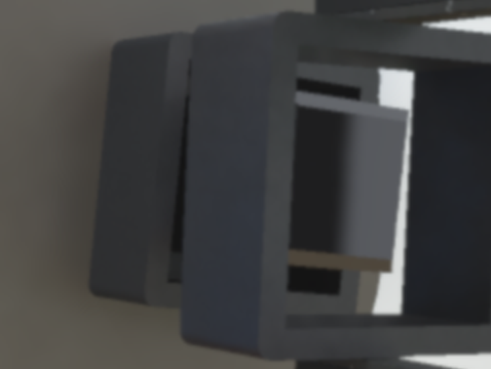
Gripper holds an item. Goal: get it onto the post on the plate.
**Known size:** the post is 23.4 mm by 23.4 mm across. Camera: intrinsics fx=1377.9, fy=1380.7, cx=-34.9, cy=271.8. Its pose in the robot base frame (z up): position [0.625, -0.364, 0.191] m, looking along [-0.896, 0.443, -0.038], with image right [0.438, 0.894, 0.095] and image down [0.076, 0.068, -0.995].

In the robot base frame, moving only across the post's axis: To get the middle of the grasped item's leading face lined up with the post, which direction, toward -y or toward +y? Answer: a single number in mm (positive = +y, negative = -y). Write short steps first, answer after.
Move toward the bottom of the picture ≈ -0.9 mm, along [0.00, 0.07, -1.00]
Move further from the camera ≈ 12.4 mm, along [0.00, 1.00, 0.07]
y: -0.9 × 0.07 + 12.4 × 1.0 = 12.3 mm
Final answer: +12.3
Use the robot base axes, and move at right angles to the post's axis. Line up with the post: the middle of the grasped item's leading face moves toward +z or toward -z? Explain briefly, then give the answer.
Move toward the bottom of the picture ≈ -0.9 mm, along [0.00, 0.07, -1.00]
Move further from the camera ≈ 12.4 mm, along [0.00, 1.00, 0.07]
z: -0.9 × -1.0 + 12.4 × 0.07 = 1.8 mm
Final answer: +z
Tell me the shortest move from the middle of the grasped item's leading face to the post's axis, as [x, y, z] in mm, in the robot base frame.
[0.0, 12.3, 1.8]
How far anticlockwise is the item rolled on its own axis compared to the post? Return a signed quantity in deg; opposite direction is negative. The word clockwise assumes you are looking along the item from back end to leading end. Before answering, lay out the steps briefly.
Across its leading end, its midline runs from (304, 342) to (319, 35)
Matched to the post, that would run from (296, 342) to (327, 36)
So it's rolled about 4° anticlockwise
Final answer: +4
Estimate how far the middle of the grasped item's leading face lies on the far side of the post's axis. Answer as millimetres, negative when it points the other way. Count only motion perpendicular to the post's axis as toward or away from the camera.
-12.4
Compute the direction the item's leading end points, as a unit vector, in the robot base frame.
[-1.00, 0.00, -0.01]
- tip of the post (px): (347, 184)
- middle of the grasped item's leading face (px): (311, 189)
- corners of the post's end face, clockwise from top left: (298, 104), (407, 121), (393, 259), (283, 249)
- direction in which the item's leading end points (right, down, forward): [-0.43, -0.07, 0.90]
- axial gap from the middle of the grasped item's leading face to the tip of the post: 7.4 mm
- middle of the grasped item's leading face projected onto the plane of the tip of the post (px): (274, 188)
